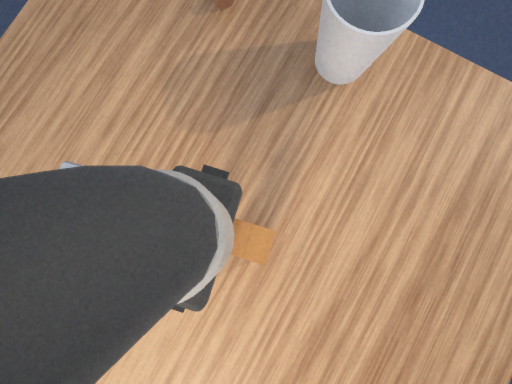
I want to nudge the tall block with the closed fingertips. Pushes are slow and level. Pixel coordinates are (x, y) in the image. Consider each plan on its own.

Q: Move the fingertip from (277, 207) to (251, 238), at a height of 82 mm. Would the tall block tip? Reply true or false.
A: true

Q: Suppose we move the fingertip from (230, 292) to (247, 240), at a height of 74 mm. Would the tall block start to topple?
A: Yes.
